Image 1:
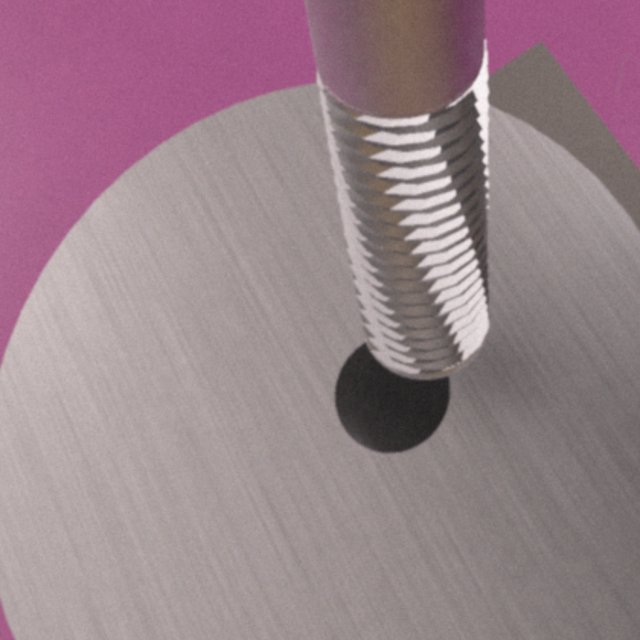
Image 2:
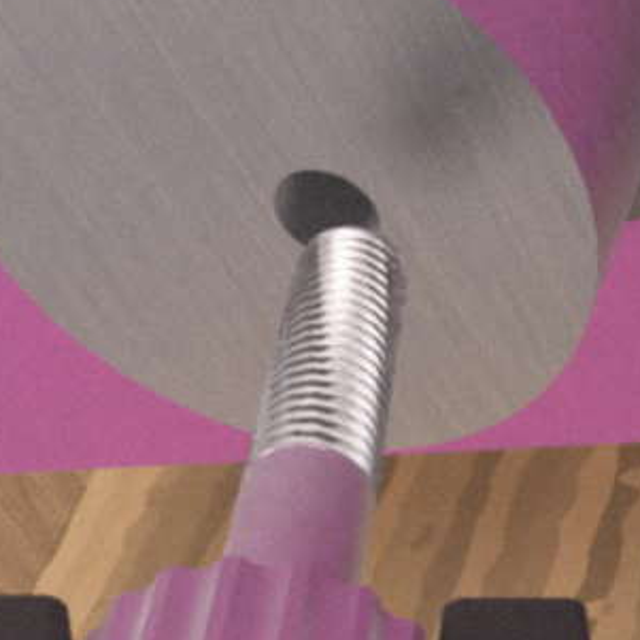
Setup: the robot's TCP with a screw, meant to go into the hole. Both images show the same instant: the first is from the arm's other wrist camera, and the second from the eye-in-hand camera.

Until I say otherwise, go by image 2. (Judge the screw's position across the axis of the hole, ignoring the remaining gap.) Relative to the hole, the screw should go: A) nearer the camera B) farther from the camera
B

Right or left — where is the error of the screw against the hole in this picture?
Right

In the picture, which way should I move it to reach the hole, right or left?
left

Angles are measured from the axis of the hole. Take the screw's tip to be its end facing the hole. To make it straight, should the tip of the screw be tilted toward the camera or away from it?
The tip should be tilted 19° toward the camera.

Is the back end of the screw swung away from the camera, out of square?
No

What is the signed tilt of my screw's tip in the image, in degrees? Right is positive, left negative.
-7°

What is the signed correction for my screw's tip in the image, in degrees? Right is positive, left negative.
7°

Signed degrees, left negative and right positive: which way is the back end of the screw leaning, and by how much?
+7°
